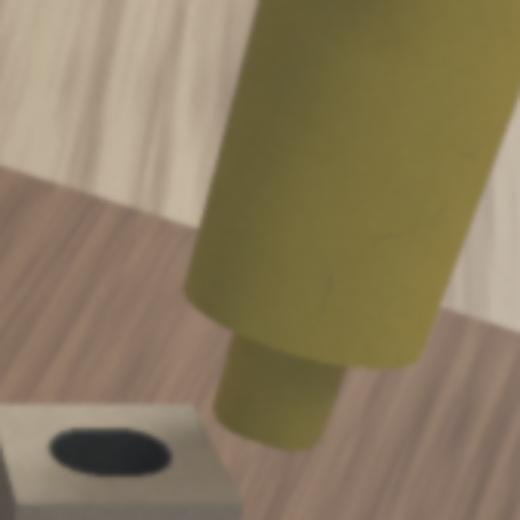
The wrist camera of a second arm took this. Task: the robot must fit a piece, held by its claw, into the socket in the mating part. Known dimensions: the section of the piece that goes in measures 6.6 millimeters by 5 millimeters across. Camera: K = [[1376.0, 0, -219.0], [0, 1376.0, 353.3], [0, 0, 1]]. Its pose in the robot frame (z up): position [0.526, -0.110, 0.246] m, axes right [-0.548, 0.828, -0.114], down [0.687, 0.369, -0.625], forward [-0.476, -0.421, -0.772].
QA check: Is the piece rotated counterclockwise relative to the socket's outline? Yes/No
No

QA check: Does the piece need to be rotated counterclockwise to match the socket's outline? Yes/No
Yes

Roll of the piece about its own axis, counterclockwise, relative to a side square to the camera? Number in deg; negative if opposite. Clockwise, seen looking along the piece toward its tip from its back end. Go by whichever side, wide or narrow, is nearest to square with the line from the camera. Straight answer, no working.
-5

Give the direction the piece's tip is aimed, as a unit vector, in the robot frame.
[0.36, 0.03, -0.93]

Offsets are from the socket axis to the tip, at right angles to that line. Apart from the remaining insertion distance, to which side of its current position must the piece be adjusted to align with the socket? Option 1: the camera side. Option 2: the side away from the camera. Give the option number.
1

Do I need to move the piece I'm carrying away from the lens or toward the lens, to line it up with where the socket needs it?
I need to move it toward the lens.

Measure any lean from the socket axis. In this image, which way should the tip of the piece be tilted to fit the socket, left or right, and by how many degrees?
Right, 5 degrees

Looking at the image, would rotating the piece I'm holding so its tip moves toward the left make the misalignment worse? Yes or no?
Yes

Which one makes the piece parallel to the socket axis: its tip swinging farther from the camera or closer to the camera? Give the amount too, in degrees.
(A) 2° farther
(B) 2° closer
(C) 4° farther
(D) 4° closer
D

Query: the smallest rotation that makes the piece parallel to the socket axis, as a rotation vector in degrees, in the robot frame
[6, -2, 2]

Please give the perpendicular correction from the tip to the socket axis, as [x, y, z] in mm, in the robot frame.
[7.2, -6.9, 2.1]

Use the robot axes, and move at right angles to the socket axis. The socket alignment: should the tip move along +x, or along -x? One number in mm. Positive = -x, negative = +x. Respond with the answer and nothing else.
-7.2

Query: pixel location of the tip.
[265, 423]

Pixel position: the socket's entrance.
[109, 451]

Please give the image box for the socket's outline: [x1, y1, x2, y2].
[51, 428, 168, 474]

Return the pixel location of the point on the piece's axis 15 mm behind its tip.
[336, 201]

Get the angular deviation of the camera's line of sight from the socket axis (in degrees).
59

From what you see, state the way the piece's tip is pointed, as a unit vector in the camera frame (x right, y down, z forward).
[-0.07, 0.84, 0.54]

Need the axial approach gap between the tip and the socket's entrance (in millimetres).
0.5

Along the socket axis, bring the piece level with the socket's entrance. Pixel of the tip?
[264, 430]

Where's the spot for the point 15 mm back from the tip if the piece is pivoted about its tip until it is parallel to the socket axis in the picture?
[309, 190]
